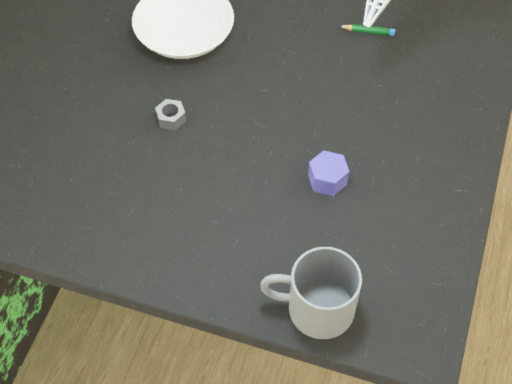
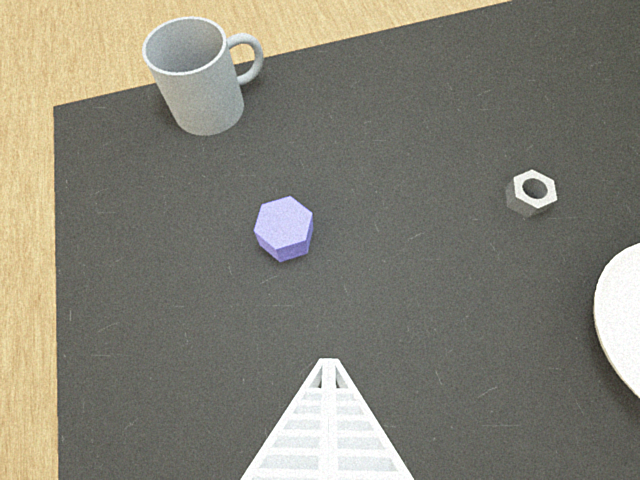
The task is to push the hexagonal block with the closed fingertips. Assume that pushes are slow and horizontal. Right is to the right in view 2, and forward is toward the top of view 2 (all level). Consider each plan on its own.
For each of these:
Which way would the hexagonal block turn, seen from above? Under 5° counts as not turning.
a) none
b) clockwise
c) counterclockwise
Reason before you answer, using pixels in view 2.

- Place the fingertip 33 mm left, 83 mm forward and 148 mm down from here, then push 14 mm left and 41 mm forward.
Center of mass: (285, 229)
Path: (291, 288) to (278, 247)
Looking along the push, its line passes 11 mm left of the center of mass.
Pushing on the left turns it clockwise.
Answer: b

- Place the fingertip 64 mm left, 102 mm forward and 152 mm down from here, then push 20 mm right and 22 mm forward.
Center of mass: (285, 229)
Path: (259, 270) to (281, 248)
Looking along the push, its line passes 8 mm right of the center of mass.
Pushing on the right turns it counterclockwise.
Answer: c

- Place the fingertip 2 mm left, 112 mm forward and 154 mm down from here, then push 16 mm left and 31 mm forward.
Center of mass: (285, 229)
Path: (325, 260) to (308, 231)
Looking along the push, its line passes 21 mm right of the center of mass.
Pushing on the right turns it counterclockwise.
Answer: c

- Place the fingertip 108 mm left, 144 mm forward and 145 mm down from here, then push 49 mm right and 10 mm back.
Center of mass: (285, 229)
Path: (216, 227) to (266, 236)
Looking along the push, its line passes 10 mm right of the center of mass.
Pushing on the right turns it counterclockwise.
Answer: c
